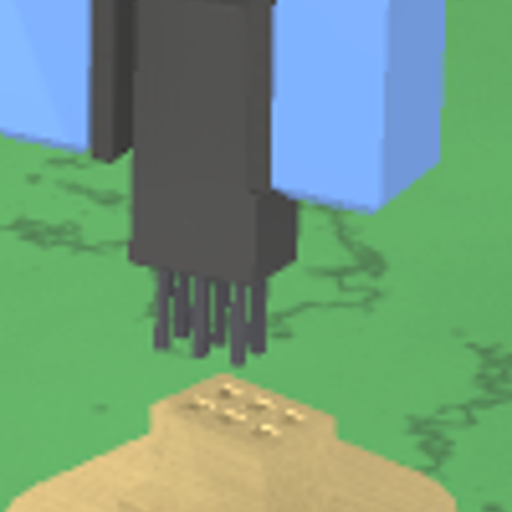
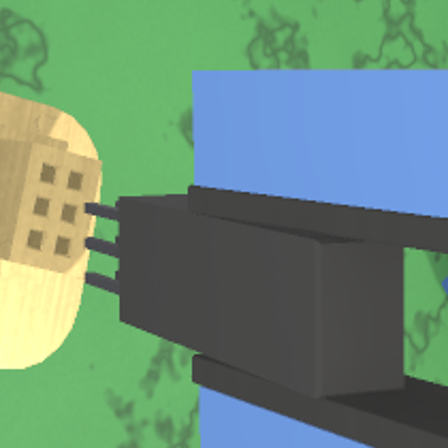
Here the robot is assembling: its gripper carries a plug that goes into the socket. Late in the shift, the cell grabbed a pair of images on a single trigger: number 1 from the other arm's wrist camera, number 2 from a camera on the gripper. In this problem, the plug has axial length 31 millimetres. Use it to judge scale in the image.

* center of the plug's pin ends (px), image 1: (209, 350)
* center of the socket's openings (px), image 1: (243, 411)
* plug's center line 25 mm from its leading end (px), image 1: (220, 62)
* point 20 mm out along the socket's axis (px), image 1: (248, 191)
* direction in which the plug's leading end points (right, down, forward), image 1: [0.00, 0.95, 0.32]
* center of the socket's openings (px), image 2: (56, 210)
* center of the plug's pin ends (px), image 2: (104, 241)
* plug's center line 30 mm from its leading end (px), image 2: (352, 313)
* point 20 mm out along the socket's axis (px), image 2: (202, 237)
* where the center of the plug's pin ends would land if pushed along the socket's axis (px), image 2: (68, 233)
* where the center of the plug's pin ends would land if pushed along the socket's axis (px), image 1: (208, 411)

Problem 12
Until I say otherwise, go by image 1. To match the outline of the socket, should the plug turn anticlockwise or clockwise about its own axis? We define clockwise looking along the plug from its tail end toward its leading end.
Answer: clockwise

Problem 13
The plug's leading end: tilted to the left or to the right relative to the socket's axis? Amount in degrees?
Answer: left, 1°

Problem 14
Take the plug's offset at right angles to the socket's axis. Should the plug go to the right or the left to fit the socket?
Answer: It should go to the right.

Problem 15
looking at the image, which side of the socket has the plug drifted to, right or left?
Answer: left

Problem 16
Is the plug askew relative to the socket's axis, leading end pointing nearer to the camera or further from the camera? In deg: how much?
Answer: nearer, 5°

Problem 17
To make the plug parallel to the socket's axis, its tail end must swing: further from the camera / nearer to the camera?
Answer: nearer

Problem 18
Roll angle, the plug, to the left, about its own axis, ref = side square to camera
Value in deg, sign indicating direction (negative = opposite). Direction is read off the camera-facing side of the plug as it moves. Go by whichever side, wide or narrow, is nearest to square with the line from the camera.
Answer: +26

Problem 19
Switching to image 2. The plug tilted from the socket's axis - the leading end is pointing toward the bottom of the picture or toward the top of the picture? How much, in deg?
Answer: up, 2°
